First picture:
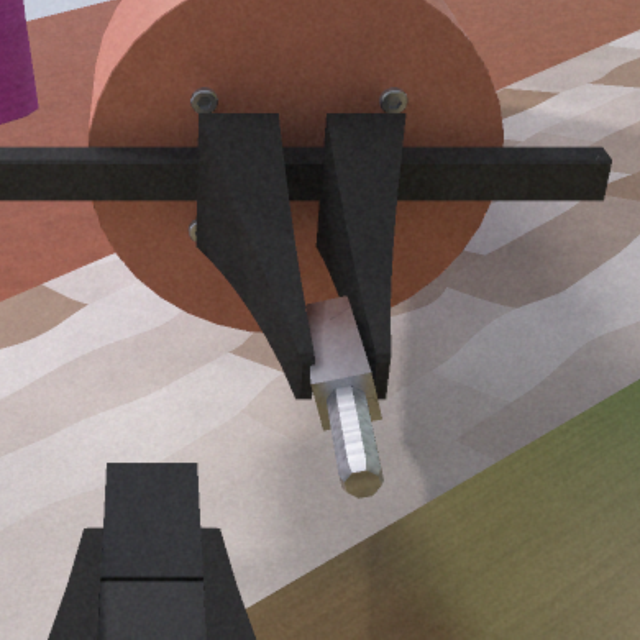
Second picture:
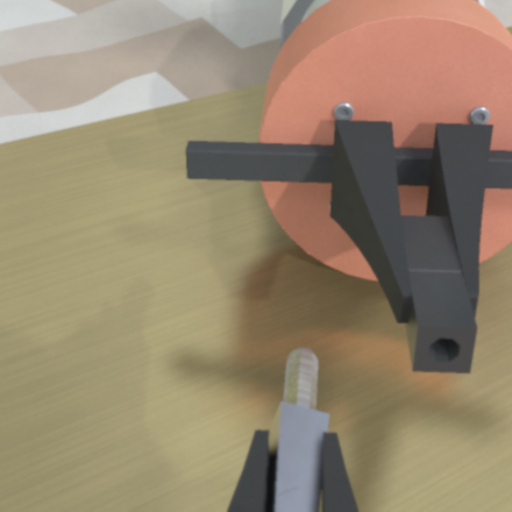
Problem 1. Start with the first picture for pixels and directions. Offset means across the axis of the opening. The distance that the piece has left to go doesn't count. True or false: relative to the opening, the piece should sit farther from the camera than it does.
False

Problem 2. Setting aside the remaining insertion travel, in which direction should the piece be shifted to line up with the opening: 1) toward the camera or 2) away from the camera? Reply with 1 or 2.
1

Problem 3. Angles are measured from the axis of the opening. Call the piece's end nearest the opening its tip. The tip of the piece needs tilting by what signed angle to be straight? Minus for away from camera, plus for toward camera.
-2°

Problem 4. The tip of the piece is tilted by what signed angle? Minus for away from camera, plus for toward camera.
+2°

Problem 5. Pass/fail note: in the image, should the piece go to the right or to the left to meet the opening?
To the left

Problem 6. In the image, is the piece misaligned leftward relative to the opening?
No

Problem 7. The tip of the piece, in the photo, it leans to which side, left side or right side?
left
